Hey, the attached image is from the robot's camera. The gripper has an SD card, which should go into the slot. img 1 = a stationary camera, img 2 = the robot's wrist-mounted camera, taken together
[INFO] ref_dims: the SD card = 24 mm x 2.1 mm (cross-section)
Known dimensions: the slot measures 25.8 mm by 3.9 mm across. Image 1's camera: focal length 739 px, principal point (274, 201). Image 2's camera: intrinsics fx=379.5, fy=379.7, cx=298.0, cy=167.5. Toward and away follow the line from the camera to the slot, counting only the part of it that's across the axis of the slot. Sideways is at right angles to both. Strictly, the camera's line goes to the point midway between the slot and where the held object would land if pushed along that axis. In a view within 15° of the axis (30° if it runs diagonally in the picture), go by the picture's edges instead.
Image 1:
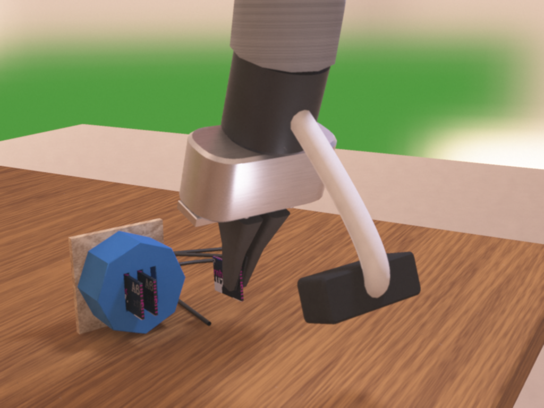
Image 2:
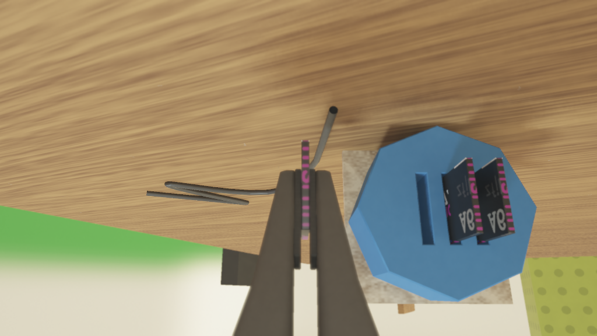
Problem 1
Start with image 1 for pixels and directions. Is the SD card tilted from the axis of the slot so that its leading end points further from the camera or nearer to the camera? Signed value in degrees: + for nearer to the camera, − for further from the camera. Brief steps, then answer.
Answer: Leading end at (214, 272)
30 mm back along its center line: (239, 283)
If it were straight, that would be at (240, 285)
The difference has a component of 1.5 px nearer to the camera
At about 1.18 px/mm, that's 1.5 / 1.18 = 1.3 mm
Its back end leans asin(1.3 / 30) = 2° that way, so its leading end points further from the camera
So: -2
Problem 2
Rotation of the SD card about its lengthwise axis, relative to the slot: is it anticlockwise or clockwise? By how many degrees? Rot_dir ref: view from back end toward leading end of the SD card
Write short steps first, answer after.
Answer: Across its leading end, its midline runs from (213, 256) to (216, 289)
Matched to the slot, that would run from (213, 256) to (216, 289)
So it's rolled about 0°
So: 0°
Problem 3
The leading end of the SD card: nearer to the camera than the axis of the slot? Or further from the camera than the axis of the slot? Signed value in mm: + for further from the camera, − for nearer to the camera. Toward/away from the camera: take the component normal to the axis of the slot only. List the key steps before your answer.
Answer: Image 1: leading end at (214, 272), slot at (154, 285)
Image 2: leading end at (304, 204), slot at (424, 207)
Let g be the gap along the axis, d the offset away from image 1's camera, and s the offset downward in image 1
s ≈ -26.5 mm
In image 1 it looks 30.6 mm out along the axis: 0.56 g + 0.82 d + 0.04 s = 30.6
In image 2 it looks -24.2 mm across the axis (down is positive): -0.95 d - 0.3 s = -24.2
Solving: g = 7.0 mm, d = 33.8 mm
So: 33.8
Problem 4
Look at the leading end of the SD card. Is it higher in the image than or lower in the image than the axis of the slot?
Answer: Higher
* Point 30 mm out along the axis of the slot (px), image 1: (177, 299)
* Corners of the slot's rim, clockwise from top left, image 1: (150, 267), (155, 266), (157, 303), (152, 304)
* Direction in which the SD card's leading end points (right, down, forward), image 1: [-0.60, -0.15, 0.78]
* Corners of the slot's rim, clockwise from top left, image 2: (416, 173), (426, 173), (434, 244), (423, 244)
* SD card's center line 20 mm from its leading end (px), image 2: (305, 192)
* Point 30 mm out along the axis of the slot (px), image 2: (457, 184)
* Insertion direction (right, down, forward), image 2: [0.01, 0.32, 0.95]
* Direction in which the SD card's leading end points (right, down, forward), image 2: [0.01, 0.26, 0.97]
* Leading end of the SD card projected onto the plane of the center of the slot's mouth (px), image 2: (304, 208)
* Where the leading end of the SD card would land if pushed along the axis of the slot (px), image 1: (209, 270)
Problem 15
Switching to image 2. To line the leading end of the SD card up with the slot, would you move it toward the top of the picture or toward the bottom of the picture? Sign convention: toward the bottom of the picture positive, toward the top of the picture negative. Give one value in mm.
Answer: 0.0
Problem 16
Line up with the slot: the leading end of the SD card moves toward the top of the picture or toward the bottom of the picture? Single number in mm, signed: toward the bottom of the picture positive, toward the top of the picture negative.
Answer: 0.0
